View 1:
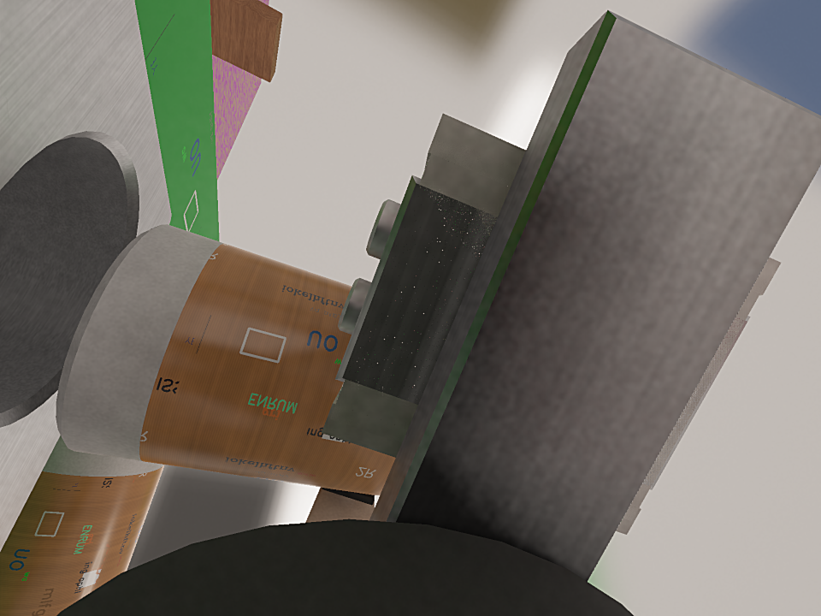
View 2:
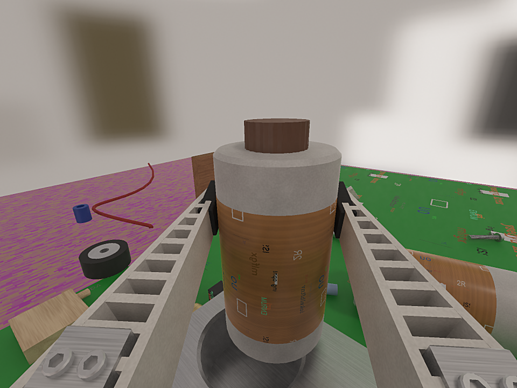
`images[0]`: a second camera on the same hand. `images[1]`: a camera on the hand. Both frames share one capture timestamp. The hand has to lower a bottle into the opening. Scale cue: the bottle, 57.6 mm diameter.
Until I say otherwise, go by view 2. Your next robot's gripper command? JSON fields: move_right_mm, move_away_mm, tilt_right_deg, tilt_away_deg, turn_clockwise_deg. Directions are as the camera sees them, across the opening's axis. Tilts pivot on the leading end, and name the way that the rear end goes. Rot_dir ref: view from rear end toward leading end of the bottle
{"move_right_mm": -13.4, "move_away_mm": -8.8, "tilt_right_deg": 0, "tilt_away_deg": 0, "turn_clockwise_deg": 0}
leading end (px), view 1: [124, 329]
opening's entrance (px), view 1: [69, 278]
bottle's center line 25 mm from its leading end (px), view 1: [228, 355]
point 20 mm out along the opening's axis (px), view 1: [172, 306]
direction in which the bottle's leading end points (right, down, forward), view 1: [-0.89, -0.30, -0.33]
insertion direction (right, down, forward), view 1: [-0.89, -0.30, -0.33]
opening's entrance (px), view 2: [251, 342]
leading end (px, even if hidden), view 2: [273, 317]
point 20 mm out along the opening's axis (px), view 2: [250, 316]
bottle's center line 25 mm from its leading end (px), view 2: [274, 285]
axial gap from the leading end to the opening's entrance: 0.009 m
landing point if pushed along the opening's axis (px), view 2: [273, 329]
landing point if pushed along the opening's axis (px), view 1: [80, 319]
